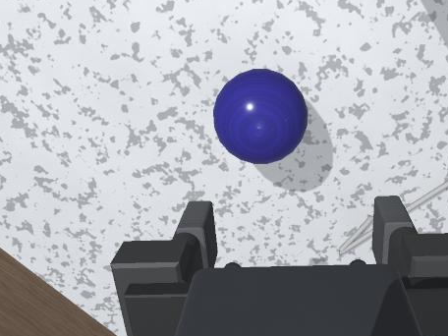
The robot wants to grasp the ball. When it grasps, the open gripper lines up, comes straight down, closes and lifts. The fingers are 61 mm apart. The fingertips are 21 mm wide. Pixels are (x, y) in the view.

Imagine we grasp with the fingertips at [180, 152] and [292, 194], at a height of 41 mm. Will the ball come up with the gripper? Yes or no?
No
